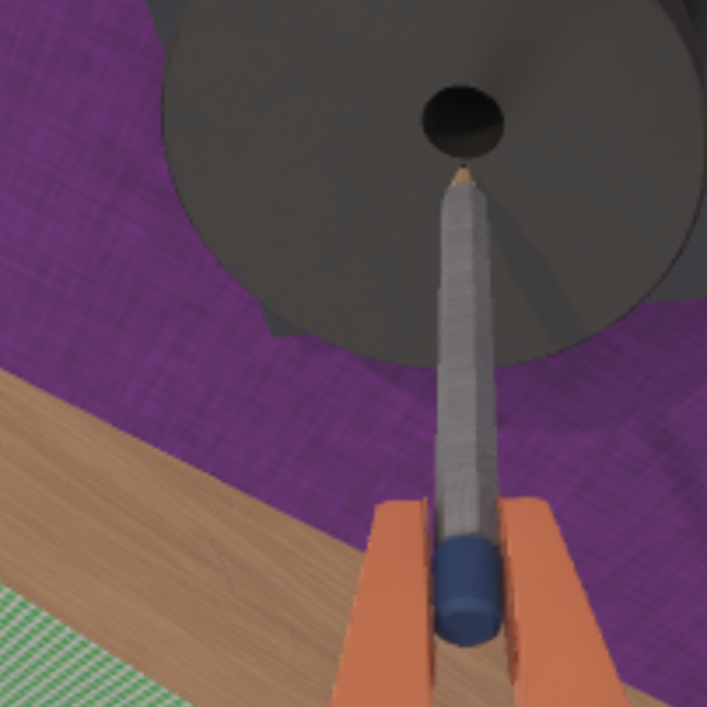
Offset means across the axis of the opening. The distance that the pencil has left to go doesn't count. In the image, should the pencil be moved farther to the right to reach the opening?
No

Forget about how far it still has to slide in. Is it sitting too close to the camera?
No

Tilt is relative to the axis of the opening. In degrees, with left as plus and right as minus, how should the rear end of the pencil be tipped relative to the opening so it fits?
+6°

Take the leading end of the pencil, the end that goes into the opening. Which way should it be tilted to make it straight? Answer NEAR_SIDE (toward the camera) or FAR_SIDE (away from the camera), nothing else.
NEAR_SIDE
